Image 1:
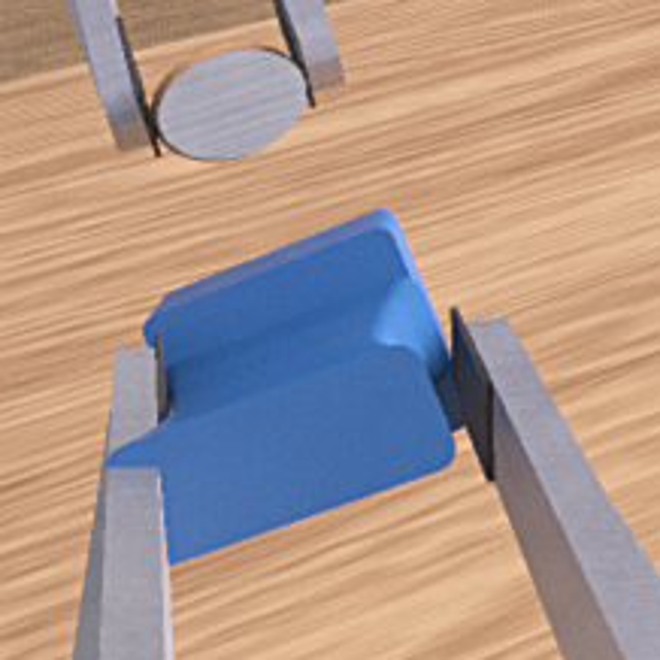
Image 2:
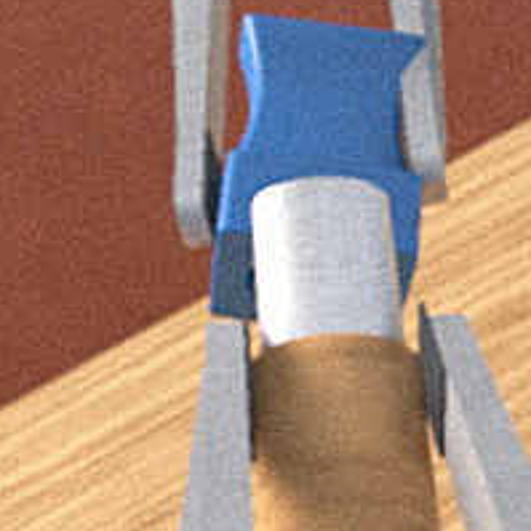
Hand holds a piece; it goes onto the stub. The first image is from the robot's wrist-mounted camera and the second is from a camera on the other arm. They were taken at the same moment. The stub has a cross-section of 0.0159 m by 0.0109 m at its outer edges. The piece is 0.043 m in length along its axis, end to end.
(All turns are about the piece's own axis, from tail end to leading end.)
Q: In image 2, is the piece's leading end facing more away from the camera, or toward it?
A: toward
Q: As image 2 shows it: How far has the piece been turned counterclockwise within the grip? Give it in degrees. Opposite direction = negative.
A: -18
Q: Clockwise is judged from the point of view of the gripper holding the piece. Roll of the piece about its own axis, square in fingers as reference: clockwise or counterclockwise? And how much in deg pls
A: 18 degrees counterclockwise
